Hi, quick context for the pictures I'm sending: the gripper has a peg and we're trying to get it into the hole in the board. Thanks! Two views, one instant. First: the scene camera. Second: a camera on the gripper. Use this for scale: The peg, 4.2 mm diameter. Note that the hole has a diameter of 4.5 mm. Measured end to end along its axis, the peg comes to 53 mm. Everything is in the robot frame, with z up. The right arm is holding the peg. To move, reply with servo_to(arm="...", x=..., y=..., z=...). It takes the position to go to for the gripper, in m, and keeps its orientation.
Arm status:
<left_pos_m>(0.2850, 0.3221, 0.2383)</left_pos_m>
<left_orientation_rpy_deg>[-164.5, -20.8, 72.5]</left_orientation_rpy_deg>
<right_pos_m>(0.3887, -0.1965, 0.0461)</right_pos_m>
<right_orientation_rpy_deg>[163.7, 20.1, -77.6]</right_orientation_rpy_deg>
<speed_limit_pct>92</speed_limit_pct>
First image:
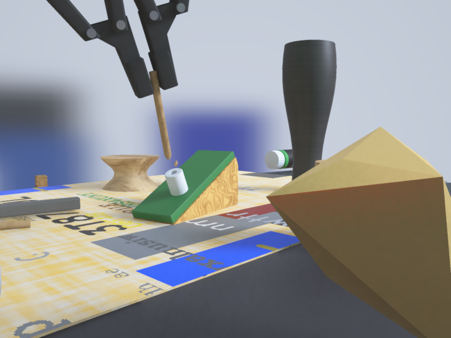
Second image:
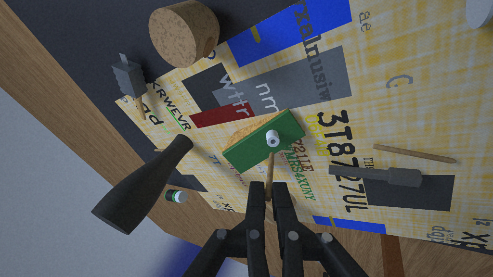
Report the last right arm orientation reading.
[163.7, 20.1, -77.6]
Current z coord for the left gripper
0.2383 m
